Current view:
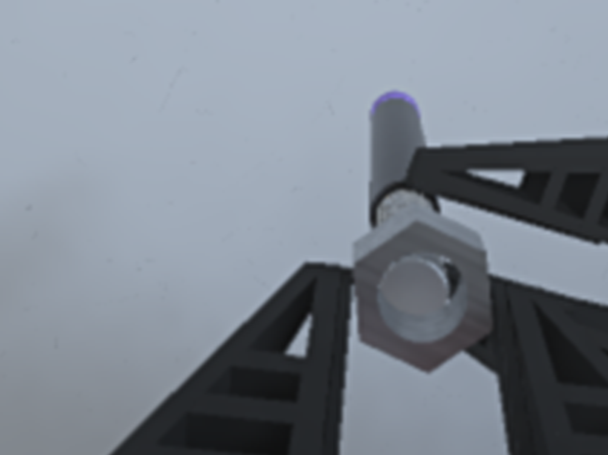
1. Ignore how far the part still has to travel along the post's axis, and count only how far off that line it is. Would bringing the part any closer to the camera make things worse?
Yes
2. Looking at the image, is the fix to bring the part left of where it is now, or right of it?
The fix is to bring it left.
